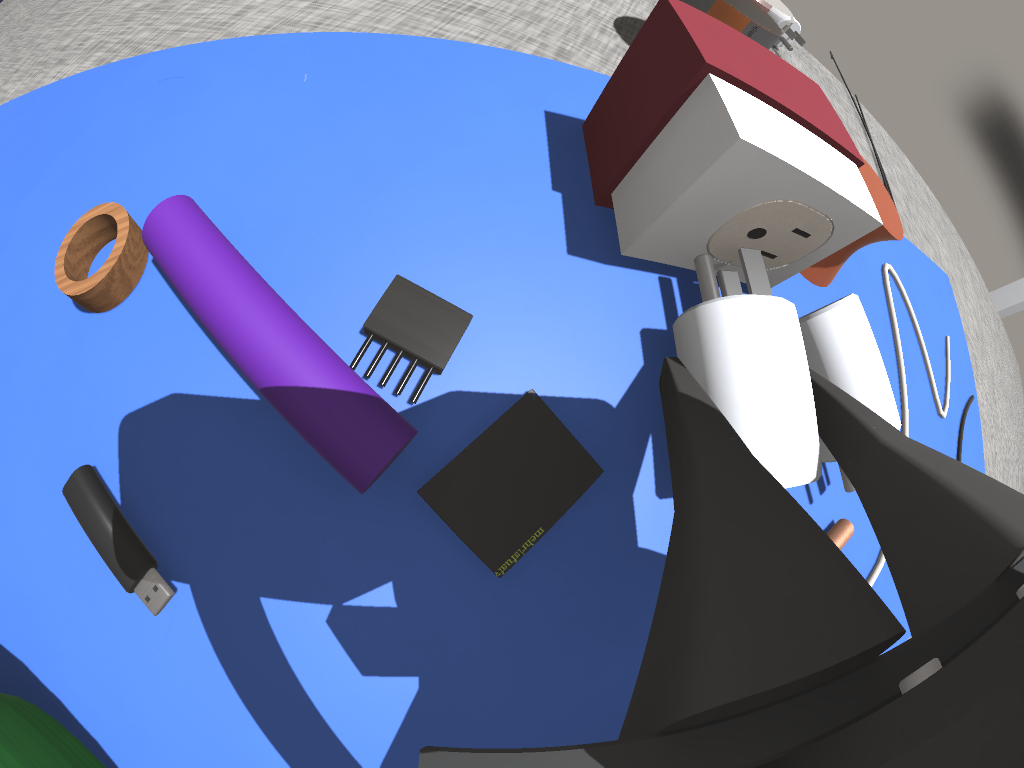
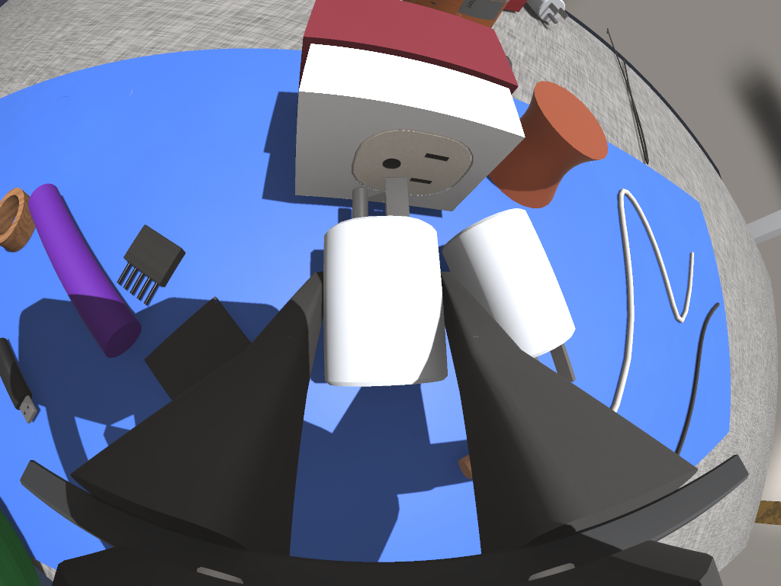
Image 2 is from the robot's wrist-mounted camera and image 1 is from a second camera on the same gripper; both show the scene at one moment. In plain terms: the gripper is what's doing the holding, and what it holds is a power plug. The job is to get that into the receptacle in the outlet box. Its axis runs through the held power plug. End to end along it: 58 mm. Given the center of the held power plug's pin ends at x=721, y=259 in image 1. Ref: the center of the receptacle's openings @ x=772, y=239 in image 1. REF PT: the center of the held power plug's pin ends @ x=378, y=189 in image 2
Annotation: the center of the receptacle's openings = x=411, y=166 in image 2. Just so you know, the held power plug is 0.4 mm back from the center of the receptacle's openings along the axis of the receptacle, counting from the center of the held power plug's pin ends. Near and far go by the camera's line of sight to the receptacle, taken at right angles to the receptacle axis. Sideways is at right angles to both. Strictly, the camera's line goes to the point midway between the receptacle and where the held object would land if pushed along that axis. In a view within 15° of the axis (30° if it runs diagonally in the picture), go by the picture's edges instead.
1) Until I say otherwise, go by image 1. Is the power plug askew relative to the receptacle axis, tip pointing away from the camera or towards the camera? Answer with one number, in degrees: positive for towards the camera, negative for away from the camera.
1
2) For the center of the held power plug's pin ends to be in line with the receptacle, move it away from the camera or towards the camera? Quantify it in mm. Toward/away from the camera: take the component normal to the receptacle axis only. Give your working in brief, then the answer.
Image 1: tip at x=721, y=259, receptacle at x=772, y=239
Image 2: tip at x=378, y=189, receptacle at x=411, y=166
Let g be the gap along the axis, d the offset away from image 1's camera, and s the offset to the right in image 1
s ≈ -14.6 mm
In image 1 it looks 1.5 mm out along the axis: 0.88 g + 0.47 d + 0.03 s = 1.5
In image 2 it looks -10.7 mm across the axis (right is positive): 0.52 d + 0.86 s = -10.7
Solving: g = 0.3 mm, d = 3.6 mm
So: 3.6 mm towards
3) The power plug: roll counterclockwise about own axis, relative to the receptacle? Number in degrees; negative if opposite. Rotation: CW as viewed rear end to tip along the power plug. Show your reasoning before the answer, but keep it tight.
Across its tip, its midline runs from x=694, y=257 to x=746, y=261
Matched to the receptacle, that would run from x=698, y=253 to x=742, y=264
So it's rolled about 14° counterclockwise
So: 14
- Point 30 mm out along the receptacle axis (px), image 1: x=800, y=355
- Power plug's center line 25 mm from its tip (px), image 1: x=741, y=350
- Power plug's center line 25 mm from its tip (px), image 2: x=381, y=264
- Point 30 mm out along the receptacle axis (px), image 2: x=417, y=267
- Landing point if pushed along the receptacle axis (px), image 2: x=378, y=188
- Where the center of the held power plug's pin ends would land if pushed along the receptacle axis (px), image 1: x=721, y=257
